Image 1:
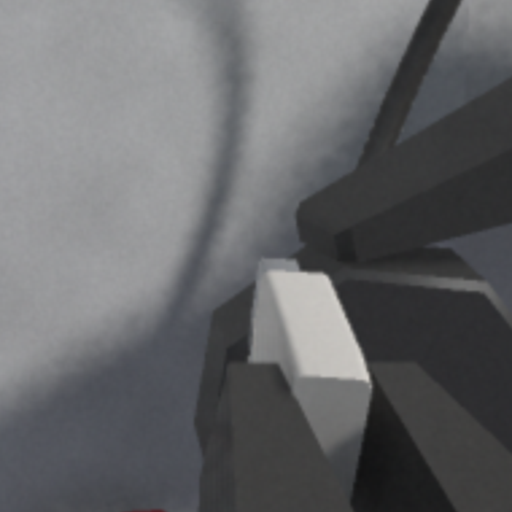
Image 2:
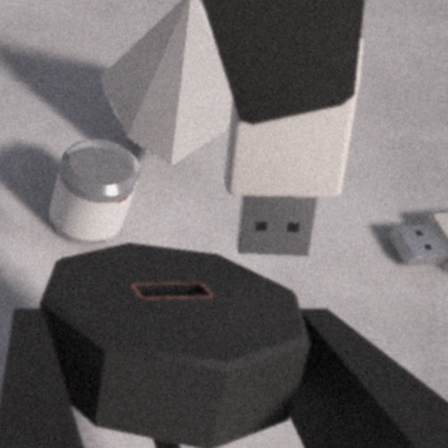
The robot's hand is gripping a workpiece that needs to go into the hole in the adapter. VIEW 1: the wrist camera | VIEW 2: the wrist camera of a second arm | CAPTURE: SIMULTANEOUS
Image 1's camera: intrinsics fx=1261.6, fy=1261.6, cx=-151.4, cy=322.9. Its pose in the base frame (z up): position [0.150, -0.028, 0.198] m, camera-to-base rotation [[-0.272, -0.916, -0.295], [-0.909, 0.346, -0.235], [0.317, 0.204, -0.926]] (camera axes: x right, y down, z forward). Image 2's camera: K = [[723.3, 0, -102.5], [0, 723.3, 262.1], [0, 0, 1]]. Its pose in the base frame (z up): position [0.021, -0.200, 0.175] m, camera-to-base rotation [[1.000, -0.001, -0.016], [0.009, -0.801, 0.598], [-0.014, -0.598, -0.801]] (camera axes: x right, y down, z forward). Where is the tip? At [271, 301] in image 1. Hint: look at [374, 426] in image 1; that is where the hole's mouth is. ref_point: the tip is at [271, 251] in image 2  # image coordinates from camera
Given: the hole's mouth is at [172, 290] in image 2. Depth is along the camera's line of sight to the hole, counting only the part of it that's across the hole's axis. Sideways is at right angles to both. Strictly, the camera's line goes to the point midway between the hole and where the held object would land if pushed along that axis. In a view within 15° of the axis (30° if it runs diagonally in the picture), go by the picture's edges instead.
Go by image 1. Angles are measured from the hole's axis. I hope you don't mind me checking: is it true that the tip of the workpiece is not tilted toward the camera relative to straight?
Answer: No
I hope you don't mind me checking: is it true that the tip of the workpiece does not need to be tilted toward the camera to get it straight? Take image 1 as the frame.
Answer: Yes
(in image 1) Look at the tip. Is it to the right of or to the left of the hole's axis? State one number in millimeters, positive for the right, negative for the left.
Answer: -3.4
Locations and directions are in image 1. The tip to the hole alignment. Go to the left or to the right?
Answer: right
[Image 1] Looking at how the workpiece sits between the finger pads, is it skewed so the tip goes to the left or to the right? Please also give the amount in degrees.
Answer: 9.9° right
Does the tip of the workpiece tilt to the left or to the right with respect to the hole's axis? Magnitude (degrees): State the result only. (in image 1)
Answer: 4.1° right
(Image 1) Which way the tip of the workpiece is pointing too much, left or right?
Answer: It points too much to the right.
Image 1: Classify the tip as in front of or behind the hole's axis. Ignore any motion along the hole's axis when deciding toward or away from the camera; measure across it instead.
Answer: in front
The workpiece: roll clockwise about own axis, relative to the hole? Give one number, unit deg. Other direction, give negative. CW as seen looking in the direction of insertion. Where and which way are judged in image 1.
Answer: 19.7
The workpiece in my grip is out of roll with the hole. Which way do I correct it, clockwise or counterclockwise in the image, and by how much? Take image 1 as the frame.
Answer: Counterclockwise, by 19.7°.
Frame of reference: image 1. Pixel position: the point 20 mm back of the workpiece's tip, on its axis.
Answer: [293, 371]
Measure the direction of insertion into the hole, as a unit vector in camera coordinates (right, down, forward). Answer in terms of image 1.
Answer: [0.14, -0.34, 0.93]
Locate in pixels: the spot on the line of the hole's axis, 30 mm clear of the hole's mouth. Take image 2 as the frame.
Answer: [201, 126]
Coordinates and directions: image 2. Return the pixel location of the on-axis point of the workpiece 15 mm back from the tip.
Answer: [281, 174]
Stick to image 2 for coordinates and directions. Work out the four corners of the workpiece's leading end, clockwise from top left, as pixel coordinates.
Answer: [235, 245], [304, 248], [309, 257], [238, 254]
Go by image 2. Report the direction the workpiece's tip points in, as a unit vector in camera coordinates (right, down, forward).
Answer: [0.07, 0.92, 0.38]
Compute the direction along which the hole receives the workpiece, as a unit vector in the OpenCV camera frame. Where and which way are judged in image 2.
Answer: [0.01, 0.90, 0.43]
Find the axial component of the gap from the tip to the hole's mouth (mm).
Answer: 3.1
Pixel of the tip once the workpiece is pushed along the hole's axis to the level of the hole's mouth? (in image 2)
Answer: [268, 265]
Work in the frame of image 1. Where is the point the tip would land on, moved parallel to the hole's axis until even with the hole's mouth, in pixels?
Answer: [267, 294]
